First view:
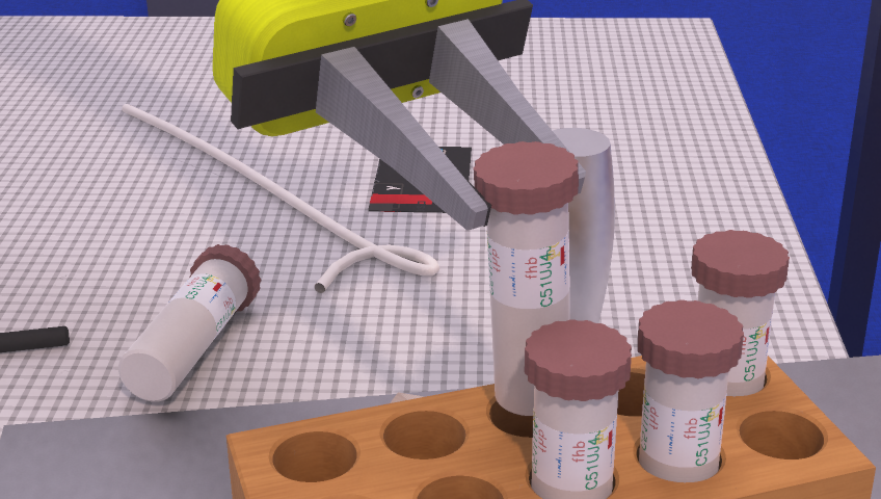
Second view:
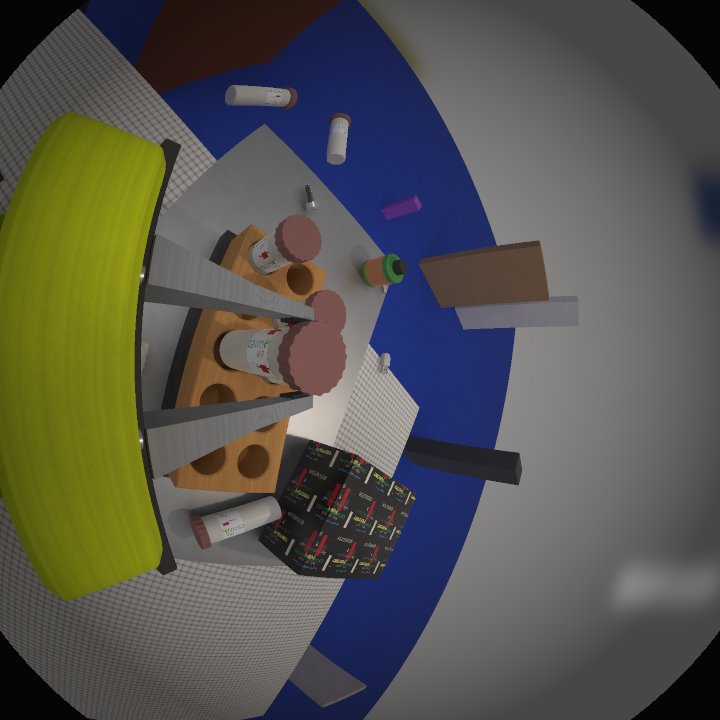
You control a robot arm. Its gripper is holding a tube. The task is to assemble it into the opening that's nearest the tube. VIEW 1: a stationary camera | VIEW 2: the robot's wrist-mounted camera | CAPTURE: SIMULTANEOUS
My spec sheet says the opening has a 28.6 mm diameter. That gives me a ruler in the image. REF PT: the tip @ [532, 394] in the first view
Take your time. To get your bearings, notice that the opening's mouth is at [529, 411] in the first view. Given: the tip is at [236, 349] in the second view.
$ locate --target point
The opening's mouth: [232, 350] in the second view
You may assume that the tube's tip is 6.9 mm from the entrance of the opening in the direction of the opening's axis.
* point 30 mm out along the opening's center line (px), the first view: [531, 339]
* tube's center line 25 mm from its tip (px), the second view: [252, 351]
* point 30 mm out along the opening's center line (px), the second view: [250, 350]
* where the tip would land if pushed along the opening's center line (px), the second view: [233, 349]
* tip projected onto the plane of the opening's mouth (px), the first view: [532, 411]

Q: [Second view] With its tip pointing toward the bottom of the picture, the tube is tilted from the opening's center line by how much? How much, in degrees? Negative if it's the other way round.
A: -4

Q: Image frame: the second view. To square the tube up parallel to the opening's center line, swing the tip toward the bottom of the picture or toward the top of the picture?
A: down

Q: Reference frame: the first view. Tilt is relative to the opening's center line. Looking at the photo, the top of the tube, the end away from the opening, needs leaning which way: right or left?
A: right

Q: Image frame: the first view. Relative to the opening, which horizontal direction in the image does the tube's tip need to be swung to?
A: Left
